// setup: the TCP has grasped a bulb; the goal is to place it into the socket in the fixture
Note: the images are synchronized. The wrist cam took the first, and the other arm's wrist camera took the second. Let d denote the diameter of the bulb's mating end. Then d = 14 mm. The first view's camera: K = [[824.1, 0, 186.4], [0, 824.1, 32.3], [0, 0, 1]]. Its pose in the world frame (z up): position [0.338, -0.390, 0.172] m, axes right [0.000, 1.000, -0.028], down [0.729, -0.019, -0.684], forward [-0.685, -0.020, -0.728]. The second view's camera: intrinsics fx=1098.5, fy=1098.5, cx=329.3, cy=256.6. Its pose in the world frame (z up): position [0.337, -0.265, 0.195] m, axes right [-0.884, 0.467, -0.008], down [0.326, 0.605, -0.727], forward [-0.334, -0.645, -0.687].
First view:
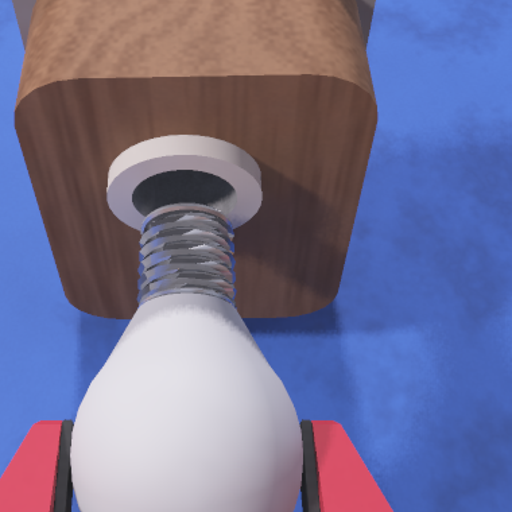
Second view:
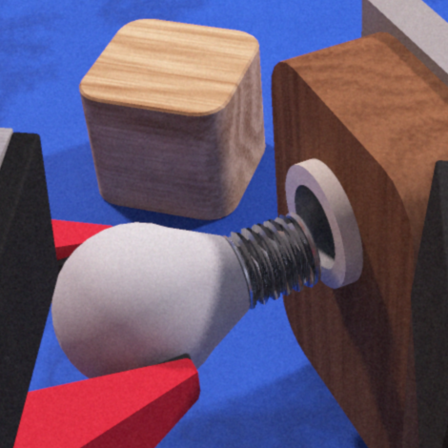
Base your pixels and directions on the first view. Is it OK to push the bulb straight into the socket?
Not yet. Move the bulb 4 mm to the near side. Then slide it straight in.
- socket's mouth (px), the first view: [184, 199]
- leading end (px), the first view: [186, 225]
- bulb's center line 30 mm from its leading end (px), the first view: [186, 441]
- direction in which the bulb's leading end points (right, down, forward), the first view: [0.00, -0.73, 0.68]
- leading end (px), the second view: [304, 247]
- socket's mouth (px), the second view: [314, 227]
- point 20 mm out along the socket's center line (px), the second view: [208, 264]
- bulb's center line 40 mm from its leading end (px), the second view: [87, 326]
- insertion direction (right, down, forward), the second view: [0.88, -0.33, 0.33]
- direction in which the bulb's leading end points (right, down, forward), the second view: [0.88, -0.33, 0.33]
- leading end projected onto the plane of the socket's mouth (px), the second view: [315, 244]
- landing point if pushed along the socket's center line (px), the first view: [186, 213]

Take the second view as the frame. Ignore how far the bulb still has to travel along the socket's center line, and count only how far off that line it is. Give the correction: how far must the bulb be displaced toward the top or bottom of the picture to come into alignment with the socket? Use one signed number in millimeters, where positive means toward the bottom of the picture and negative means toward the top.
-3 mm

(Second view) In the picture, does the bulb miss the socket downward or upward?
It misses downward in the picture.
